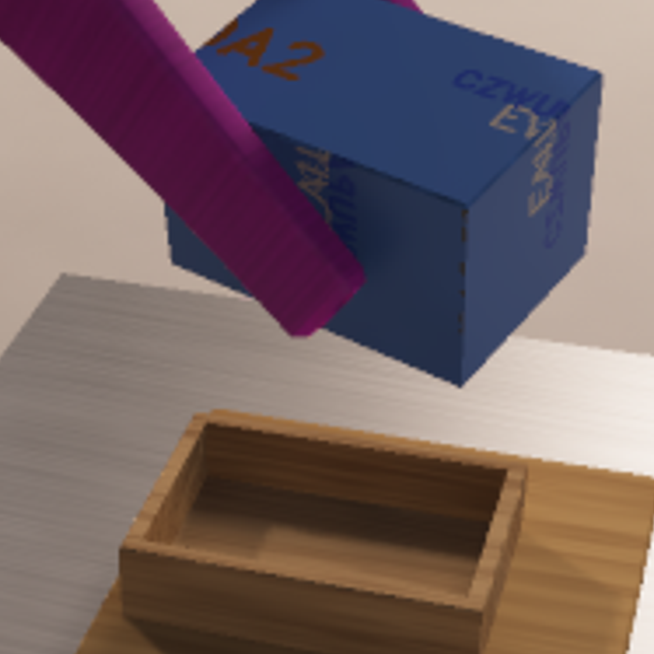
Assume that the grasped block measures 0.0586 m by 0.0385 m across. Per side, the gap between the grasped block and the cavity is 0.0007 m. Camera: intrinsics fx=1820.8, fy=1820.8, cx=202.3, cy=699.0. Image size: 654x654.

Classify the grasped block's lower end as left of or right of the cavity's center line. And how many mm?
right, 6 mm
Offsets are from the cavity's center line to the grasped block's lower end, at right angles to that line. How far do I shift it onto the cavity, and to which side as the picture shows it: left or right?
6 mm to the left
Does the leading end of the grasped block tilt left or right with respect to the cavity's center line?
right
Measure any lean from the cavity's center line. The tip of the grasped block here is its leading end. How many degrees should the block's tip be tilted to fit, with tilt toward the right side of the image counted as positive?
-3°
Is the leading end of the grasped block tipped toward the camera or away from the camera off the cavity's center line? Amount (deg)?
away, 10°
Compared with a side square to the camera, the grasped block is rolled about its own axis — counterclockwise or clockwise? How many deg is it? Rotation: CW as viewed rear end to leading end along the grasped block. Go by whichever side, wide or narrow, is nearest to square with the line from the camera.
clockwise, 35°
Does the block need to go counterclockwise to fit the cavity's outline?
Yes
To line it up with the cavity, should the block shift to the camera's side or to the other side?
the camera's side
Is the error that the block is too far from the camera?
Yes
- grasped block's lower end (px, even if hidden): (375, 261)
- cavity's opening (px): (329, 504)
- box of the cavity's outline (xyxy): [141, 422, 508, 597]
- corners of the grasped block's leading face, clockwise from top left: (175, 265), (301, 150), (581, 257), (460, 387)
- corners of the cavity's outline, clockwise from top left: (206, 422), (508, 469), (467, 597), (141, 540)
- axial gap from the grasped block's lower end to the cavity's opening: 47 mm
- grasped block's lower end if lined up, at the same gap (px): (337, 275)
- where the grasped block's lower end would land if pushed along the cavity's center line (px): (364, 489)
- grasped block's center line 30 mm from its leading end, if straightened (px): (384, 91)
